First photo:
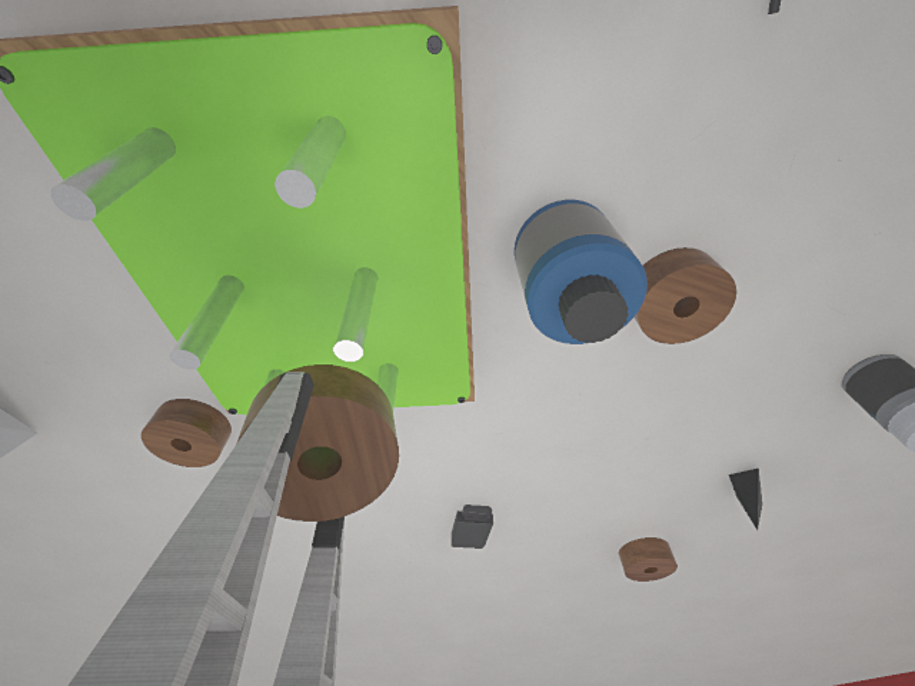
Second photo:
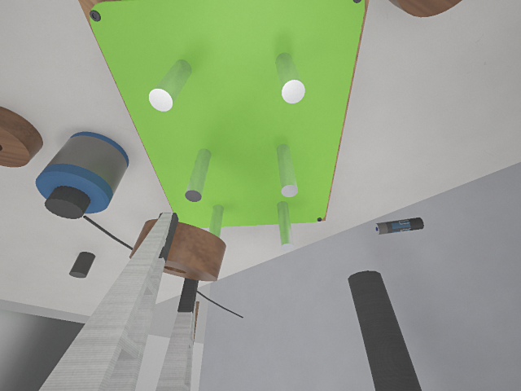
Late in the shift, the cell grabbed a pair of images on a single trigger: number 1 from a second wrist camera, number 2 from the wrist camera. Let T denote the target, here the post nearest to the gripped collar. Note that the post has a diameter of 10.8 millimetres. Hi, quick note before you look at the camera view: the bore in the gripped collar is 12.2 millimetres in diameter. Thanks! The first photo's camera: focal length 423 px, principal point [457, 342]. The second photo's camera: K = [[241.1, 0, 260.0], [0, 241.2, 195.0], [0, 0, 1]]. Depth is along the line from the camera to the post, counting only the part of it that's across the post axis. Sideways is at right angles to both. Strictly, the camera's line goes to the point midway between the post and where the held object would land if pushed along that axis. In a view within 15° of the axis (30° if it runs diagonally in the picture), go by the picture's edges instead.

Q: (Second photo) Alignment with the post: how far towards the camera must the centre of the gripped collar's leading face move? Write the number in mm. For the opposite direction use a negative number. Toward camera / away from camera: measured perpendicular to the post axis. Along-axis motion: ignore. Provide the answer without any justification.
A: -2
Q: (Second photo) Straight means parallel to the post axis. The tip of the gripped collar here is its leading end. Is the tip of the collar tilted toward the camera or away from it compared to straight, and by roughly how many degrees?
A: Toward the camera, 20°
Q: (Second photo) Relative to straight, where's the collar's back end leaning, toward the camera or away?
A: It's leaning away from the camera.
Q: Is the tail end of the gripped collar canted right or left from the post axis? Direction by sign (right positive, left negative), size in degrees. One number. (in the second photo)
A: -5
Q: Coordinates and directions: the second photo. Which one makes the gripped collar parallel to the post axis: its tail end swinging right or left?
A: Right
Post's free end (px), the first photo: [348, 351]
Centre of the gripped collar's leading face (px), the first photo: [323, 425]
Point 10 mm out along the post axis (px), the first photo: [343, 370]
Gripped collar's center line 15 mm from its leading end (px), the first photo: [320, 456]
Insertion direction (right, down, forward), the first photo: [-0.02, -0.69, 0.73]
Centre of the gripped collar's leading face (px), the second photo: [186, 236]
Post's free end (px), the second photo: [193, 196]
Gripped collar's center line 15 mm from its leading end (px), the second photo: [176, 263]
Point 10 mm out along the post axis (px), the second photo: [190, 207]
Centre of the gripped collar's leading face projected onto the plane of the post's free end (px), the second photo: [197, 195]
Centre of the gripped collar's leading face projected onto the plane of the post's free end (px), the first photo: [341, 352]
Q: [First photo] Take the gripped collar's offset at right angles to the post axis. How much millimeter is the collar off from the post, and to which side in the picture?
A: 2 mm to the left
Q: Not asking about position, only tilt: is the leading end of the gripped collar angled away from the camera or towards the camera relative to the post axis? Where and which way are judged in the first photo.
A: Away
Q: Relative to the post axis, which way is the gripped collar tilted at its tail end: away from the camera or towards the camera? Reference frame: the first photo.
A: Towards
